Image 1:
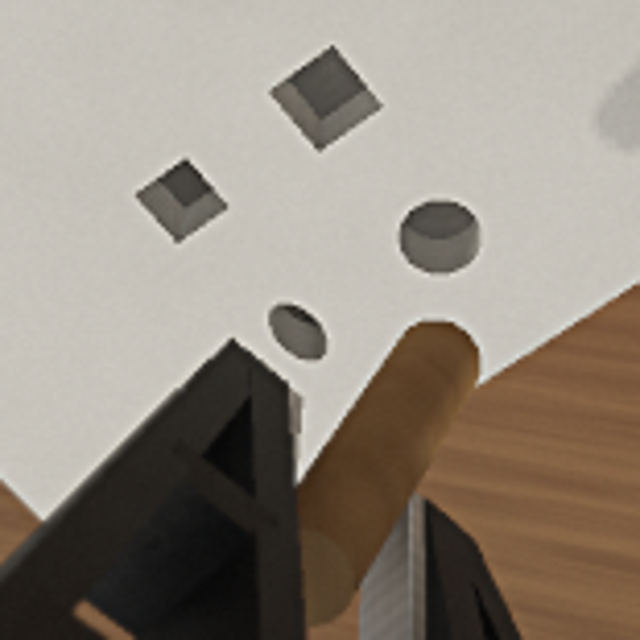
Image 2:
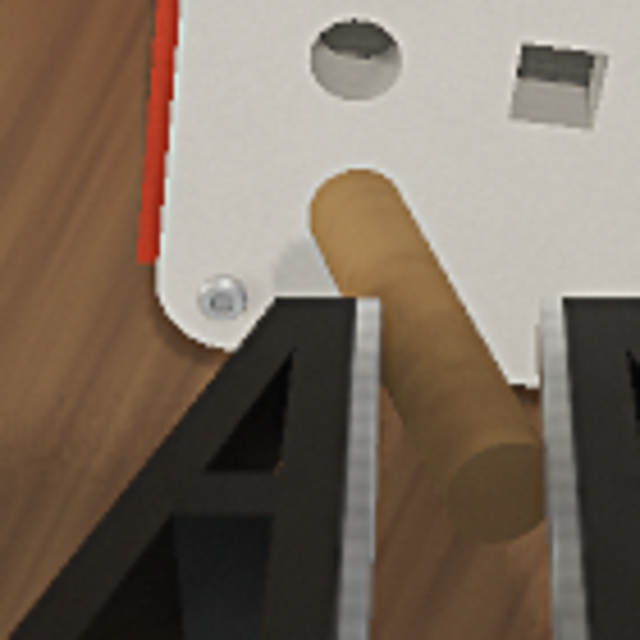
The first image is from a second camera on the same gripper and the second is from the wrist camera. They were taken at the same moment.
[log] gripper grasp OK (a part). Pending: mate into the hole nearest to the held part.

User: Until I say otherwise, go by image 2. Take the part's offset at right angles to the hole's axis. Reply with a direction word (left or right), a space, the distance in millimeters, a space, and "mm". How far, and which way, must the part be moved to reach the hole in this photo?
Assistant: left 1 mm
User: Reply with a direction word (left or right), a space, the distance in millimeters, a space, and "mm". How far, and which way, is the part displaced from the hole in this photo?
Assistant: right 1 mm
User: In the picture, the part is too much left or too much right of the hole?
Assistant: Too much right
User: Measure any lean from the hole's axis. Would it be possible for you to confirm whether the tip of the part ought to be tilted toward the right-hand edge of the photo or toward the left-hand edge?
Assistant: It ought to be tilted toward the right-hand edge.
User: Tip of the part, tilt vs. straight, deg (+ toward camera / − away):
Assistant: -6°
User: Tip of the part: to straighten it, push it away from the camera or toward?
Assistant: Toward
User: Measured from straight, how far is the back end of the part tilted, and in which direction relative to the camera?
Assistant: 6°, toward the camera
